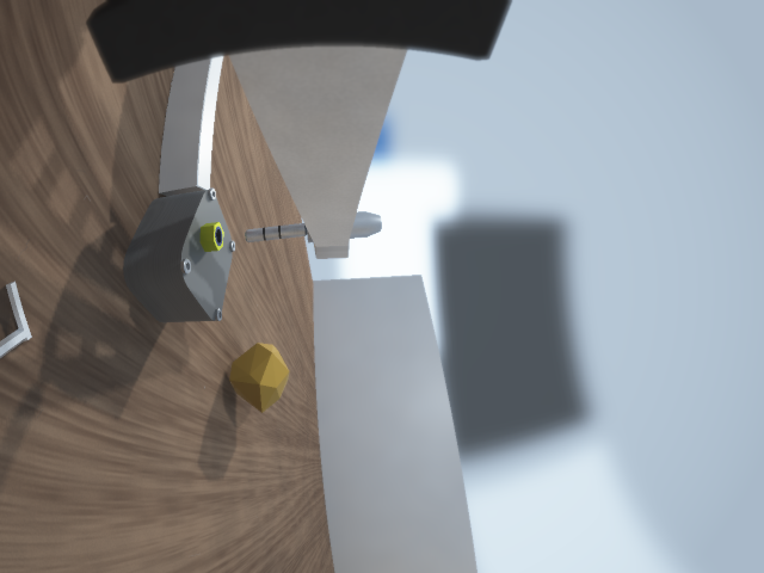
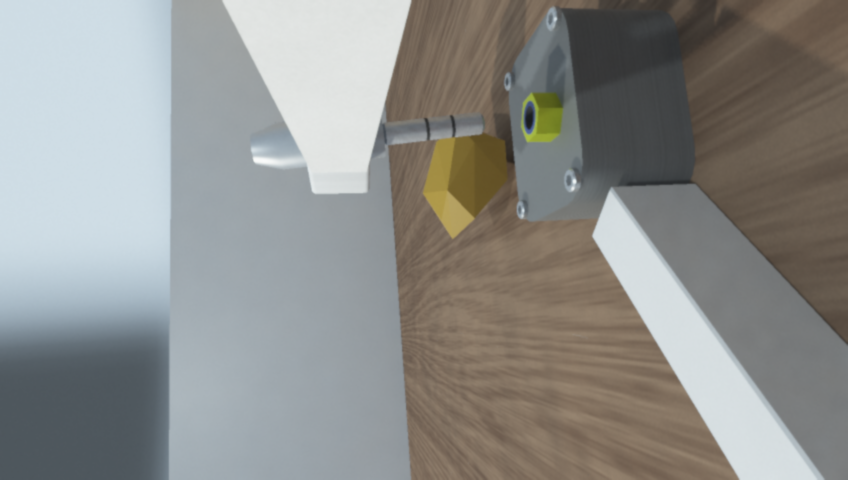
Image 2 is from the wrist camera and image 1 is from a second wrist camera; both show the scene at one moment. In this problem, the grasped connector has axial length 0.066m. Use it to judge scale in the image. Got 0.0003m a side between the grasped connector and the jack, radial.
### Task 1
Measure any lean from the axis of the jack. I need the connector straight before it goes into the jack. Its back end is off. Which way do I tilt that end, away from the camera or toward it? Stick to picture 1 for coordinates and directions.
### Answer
Toward the camera.
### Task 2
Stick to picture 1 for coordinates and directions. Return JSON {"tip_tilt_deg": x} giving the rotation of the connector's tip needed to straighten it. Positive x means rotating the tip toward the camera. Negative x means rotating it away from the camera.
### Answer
{"tip_tilt_deg": -5}
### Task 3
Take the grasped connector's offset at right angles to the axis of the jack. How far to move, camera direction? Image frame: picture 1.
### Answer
2.0 mm toward the camera.
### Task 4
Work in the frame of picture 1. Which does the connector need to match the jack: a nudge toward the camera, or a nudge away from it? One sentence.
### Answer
It needs a nudge toward the camera.
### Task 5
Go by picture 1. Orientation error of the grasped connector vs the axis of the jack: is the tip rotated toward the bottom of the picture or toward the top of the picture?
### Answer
Down
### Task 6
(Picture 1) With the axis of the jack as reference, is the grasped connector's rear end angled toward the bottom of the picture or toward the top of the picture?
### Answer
Up
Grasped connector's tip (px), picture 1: [245, 236]
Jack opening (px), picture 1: [218, 236]
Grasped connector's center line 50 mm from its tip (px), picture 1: [348, 225]
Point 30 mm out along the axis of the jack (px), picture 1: [277, 230]
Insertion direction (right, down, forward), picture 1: [-0.99, 0.06, -0.13]
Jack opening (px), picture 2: [529, 117]
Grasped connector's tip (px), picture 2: [482, 122]
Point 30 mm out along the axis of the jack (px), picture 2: [429, 119]
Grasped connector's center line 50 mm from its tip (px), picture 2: [311, 142]
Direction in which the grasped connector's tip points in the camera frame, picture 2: [0.98, -0.14, 0.13]
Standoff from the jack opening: 13.6 mm
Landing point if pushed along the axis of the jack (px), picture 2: [526, 122]
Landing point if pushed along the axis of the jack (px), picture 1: [220, 238]
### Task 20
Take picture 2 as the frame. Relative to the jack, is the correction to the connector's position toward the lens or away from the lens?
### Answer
Toward the lens
